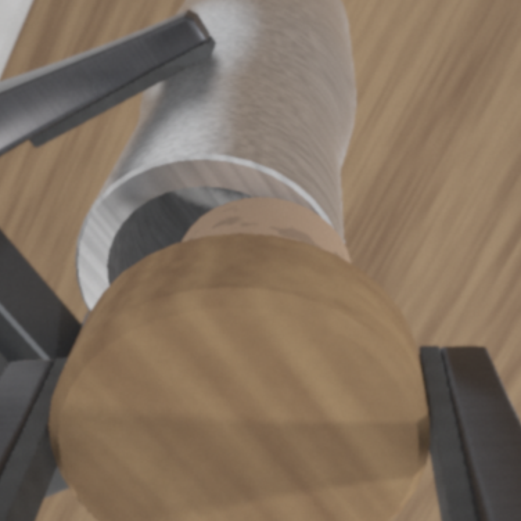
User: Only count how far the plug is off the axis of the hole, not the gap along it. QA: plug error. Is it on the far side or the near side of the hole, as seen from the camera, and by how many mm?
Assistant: Near side, 2 mm
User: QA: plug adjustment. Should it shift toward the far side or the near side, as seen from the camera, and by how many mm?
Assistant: Far side, 2 mm
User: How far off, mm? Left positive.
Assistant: -5 mm
